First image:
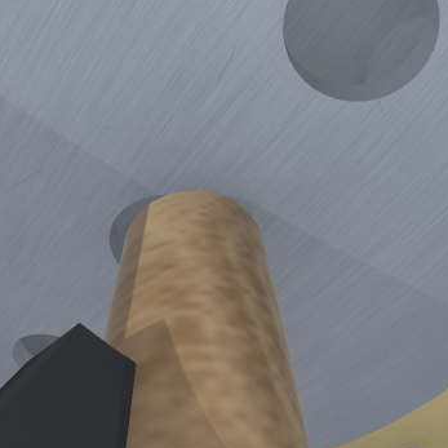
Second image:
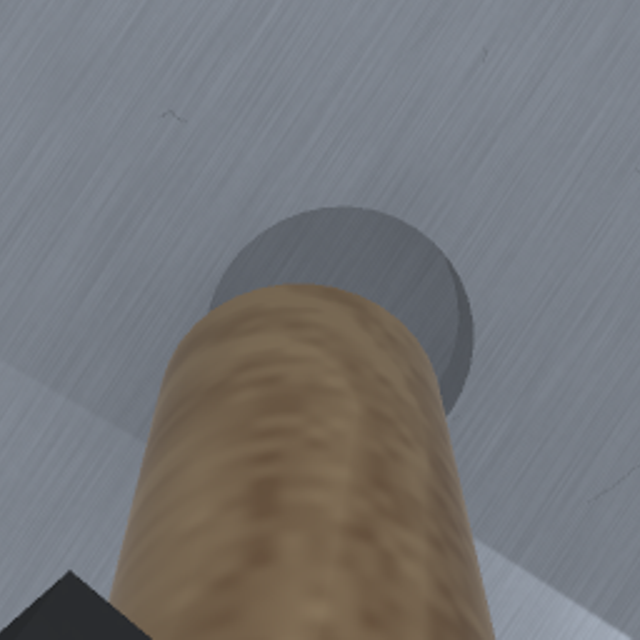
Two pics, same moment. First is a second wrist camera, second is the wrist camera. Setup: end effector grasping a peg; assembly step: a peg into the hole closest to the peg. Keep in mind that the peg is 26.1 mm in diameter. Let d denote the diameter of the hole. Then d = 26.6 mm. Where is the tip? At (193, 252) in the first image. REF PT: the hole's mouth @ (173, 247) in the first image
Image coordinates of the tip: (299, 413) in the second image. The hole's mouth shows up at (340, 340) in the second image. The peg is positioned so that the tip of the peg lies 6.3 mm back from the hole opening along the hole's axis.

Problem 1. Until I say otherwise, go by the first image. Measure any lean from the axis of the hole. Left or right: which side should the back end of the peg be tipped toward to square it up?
Left

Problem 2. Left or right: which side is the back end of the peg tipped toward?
Right

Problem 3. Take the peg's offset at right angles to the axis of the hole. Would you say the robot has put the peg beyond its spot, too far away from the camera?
No

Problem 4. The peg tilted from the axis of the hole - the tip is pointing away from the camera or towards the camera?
away

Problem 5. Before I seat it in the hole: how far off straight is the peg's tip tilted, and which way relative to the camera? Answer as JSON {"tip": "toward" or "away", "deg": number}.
{"tip": "away", "deg": 11}

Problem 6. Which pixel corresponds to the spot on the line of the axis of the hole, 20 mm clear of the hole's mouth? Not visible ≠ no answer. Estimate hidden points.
(161, 321)

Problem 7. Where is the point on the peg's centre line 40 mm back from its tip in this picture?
(195, 414)

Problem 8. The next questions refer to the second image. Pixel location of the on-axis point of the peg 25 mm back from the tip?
(297, 620)

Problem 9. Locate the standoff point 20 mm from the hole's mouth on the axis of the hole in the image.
(368, 424)

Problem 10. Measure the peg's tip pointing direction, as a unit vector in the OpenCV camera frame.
[0.01, -0.23, 0.97]

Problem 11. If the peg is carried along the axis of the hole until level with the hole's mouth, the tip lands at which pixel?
(294, 387)

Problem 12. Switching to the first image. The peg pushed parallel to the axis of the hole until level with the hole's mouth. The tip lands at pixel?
(196, 231)

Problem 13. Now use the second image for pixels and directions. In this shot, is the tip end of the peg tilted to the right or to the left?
It's tilted to the right.

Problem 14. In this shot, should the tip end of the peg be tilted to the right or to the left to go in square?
It should be tilted to the left.

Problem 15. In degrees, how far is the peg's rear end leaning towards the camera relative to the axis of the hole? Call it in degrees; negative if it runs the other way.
-9

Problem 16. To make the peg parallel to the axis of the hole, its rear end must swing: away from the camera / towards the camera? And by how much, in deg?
towards, 9°
